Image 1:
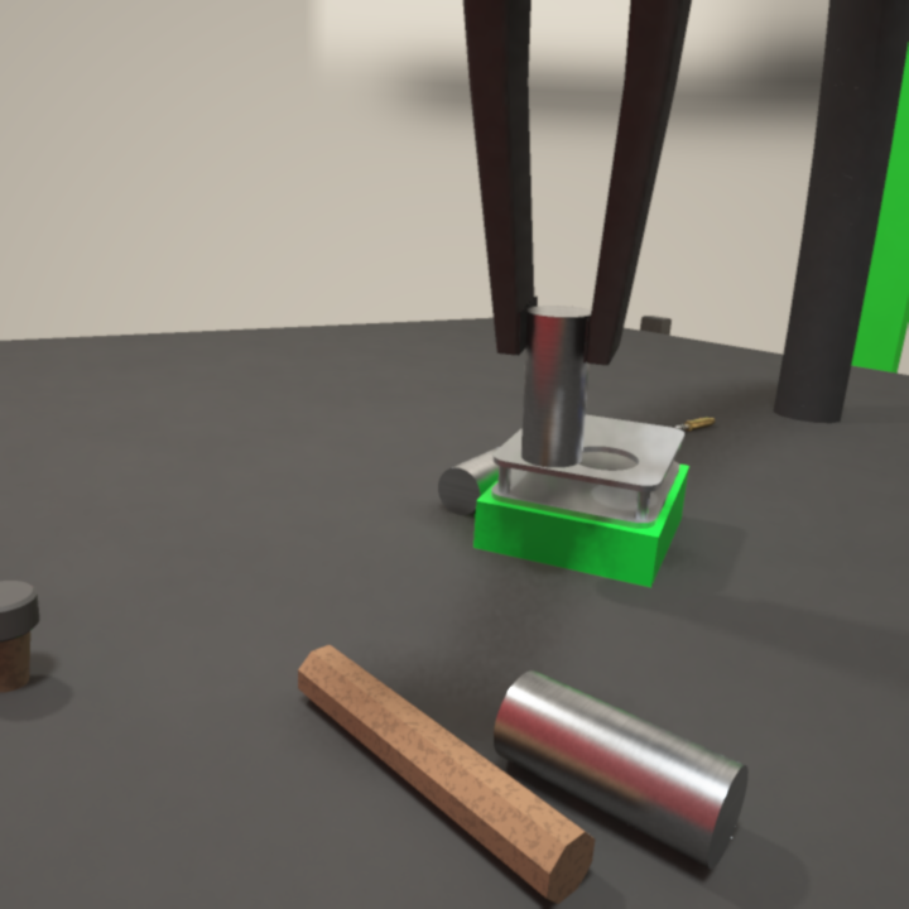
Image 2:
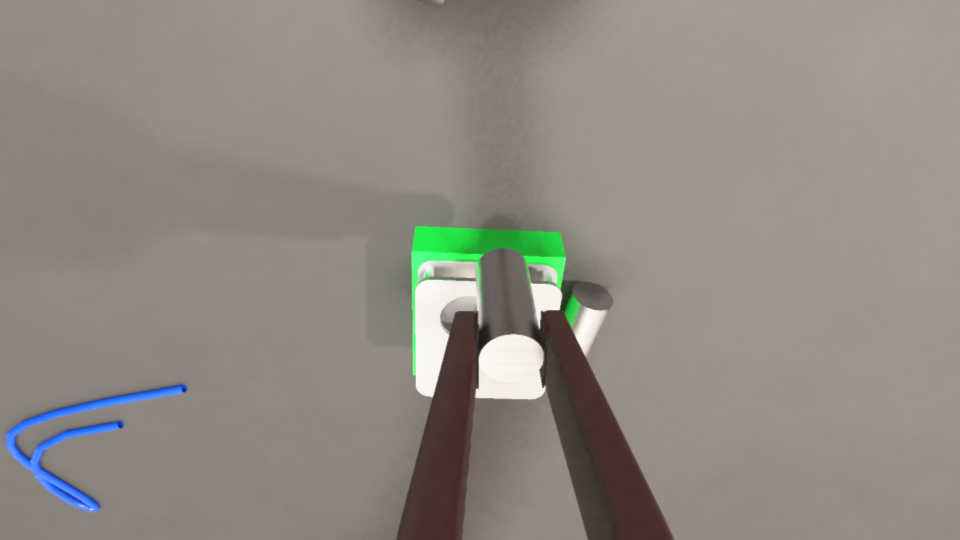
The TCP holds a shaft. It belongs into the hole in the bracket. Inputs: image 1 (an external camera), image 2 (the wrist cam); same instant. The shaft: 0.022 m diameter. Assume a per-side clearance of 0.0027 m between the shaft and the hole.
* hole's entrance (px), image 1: (604, 457)
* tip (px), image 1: (551, 456)
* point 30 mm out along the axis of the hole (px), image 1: (611, 385)
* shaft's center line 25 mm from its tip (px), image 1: (555, 389)
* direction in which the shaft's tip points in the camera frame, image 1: [-0.01, 0.94, 0.35]
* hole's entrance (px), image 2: (469, 319)
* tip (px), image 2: (501, 270)
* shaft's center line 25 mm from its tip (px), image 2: (505, 308)
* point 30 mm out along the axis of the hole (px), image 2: (469, 365)
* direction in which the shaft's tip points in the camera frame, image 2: [-0.03, -0.57, 0.82]
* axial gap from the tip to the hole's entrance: 10 mm
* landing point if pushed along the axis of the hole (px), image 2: (500, 256)
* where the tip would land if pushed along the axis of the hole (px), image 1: (549, 483)

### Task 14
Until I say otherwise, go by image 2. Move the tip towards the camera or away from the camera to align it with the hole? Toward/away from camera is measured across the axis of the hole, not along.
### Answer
away

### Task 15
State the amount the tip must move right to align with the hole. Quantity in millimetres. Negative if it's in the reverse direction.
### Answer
-15

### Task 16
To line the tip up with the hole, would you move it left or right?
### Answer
left

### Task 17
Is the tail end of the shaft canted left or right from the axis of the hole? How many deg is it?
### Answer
1 degree right
